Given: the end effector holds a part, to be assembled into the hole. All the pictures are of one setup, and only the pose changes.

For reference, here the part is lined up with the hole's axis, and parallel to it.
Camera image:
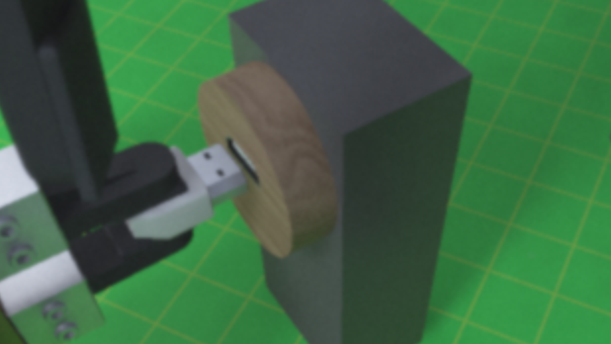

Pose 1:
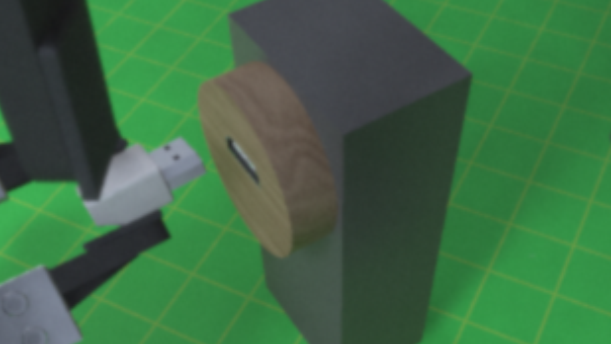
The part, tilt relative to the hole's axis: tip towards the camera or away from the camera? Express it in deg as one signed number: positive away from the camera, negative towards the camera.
-4
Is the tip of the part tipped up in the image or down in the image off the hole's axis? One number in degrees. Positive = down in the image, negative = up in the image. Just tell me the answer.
-3
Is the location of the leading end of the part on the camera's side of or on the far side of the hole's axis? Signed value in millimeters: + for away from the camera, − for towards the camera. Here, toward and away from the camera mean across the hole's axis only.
5.5
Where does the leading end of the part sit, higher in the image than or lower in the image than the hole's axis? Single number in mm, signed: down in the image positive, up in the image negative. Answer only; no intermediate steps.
-5.8
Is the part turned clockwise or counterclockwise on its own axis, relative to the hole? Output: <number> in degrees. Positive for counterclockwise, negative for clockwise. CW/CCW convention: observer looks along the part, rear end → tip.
18

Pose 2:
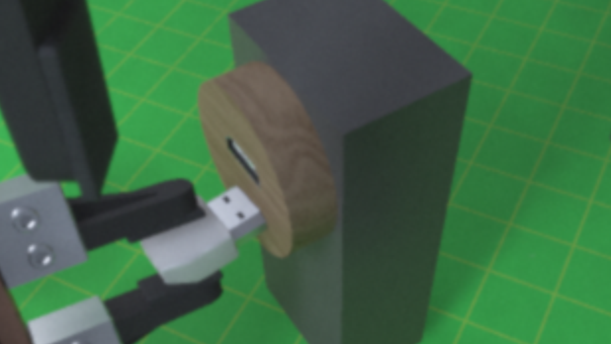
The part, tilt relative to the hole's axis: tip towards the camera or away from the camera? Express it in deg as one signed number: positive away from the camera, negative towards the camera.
-1
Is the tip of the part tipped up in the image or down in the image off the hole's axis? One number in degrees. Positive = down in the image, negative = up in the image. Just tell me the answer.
-6
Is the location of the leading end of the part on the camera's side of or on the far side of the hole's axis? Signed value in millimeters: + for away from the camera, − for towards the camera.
7.4
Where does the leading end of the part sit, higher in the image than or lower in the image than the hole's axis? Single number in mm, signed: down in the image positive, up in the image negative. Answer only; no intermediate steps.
9.9
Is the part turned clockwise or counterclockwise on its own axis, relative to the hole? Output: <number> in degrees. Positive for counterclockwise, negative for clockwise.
1

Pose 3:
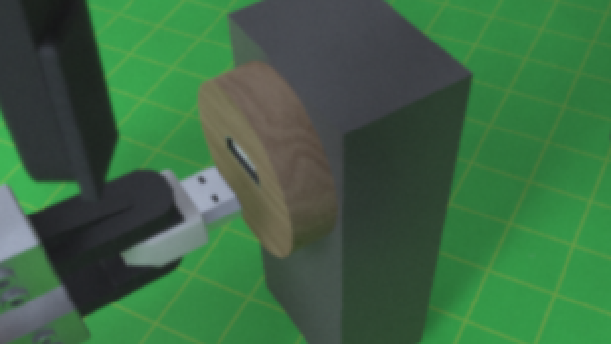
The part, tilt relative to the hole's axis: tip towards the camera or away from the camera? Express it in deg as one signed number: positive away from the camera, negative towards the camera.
0
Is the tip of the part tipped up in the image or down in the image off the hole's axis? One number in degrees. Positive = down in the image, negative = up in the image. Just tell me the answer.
0
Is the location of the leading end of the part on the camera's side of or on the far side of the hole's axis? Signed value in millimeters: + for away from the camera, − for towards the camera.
-3.8
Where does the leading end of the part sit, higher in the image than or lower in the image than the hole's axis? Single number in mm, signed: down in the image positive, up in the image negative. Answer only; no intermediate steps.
4.2
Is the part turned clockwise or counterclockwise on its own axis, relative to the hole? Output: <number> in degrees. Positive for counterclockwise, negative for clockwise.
-2

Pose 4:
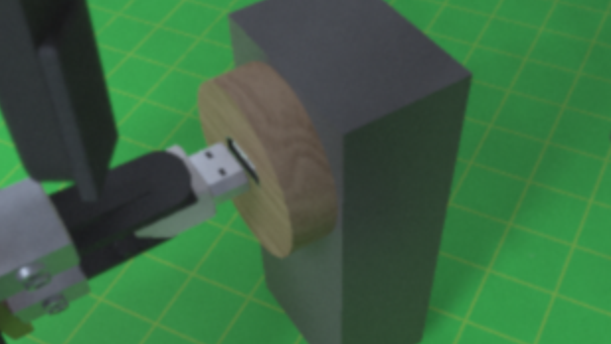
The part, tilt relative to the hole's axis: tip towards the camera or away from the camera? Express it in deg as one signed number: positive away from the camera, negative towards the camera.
0
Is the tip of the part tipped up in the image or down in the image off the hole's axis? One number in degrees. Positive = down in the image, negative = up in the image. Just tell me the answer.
0
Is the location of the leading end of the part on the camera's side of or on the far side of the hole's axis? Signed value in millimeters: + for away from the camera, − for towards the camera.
0.0
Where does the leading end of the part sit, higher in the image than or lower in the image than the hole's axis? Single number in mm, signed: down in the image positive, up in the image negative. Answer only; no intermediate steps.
0.0
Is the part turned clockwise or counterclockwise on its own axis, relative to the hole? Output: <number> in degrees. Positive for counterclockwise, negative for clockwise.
0

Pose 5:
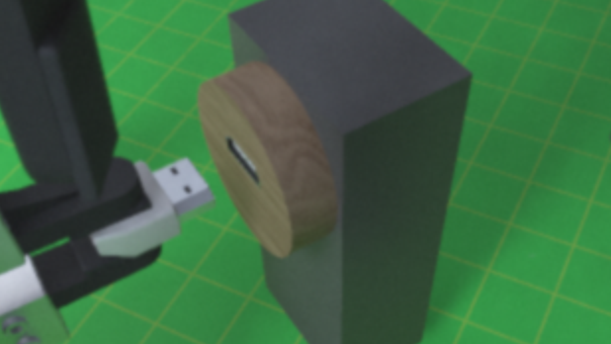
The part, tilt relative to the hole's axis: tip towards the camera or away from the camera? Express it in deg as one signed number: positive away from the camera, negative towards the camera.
0
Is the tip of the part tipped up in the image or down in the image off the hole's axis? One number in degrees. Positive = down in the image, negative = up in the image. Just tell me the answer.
0
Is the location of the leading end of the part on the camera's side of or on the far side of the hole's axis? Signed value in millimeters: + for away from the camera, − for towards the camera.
0.1
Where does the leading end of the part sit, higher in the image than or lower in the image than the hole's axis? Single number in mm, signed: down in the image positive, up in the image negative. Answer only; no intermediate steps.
0.0
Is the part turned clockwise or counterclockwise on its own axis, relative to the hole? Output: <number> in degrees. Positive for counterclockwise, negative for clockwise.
-3
